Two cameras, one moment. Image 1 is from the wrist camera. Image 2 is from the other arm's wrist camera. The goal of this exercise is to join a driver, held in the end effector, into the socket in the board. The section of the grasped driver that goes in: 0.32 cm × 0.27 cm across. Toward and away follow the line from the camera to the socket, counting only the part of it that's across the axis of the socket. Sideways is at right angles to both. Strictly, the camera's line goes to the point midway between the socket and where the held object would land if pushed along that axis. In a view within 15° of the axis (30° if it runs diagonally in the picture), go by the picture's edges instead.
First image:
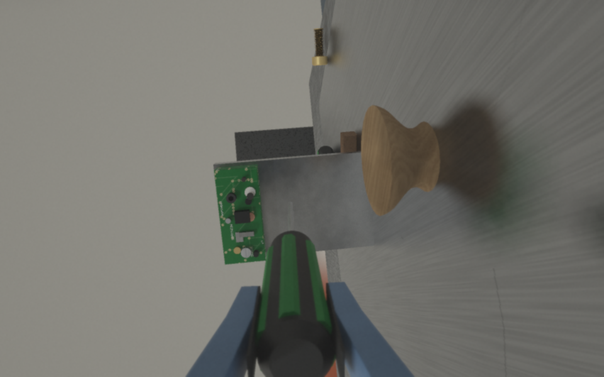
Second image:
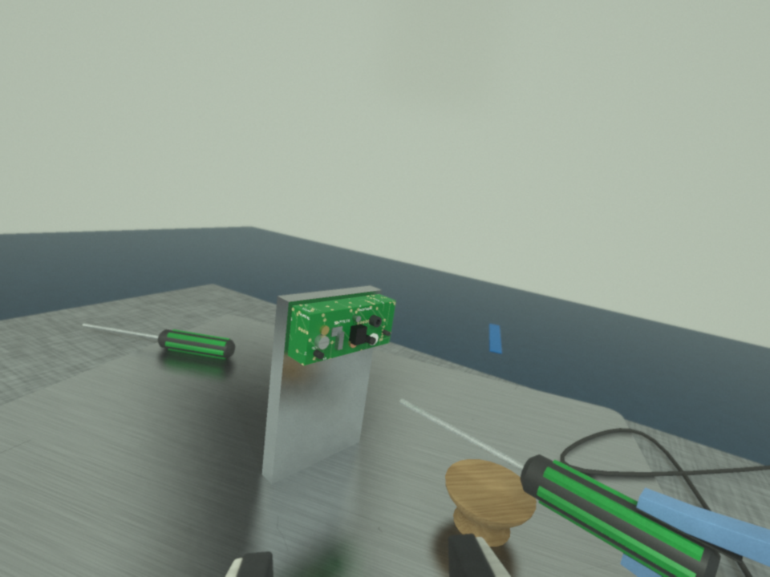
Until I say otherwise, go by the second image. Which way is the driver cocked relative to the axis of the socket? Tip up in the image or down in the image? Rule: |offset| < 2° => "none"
none

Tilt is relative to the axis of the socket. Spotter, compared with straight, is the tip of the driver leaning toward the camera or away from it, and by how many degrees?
Away from the camera, 2°

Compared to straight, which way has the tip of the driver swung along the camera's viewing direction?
Away from the camera

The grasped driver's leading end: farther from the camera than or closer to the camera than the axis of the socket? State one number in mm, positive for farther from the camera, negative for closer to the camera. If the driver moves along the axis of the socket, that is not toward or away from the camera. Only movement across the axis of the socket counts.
18.6

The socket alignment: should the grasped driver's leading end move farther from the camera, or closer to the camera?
closer

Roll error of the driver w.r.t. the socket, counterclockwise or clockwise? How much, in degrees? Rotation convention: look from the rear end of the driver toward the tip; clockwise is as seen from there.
Unclear from this view: probably between 42° clockwise and 11° counterclockwise. A closer look or another angle would help.

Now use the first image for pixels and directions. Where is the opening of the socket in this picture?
(230, 198)

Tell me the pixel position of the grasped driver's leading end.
(290, 203)

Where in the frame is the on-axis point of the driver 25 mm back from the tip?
(290, 214)

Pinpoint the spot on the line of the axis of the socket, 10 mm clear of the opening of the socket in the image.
(229, 201)

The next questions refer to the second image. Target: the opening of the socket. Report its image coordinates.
(378, 322)

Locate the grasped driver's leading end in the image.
(400, 400)

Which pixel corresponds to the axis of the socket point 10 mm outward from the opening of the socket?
(389, 327)

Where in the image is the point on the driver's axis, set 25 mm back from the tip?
(434, 419)

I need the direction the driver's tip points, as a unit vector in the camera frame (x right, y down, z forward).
[-0.71, -0.23, 0.66]

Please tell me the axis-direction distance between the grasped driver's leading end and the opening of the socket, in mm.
28.0

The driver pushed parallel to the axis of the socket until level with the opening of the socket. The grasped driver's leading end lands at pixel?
(368, 381)

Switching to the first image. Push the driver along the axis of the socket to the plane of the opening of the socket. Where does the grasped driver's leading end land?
(288, 195)

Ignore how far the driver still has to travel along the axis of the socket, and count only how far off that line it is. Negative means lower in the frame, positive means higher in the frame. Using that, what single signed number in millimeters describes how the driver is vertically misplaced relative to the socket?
+1.9 mm
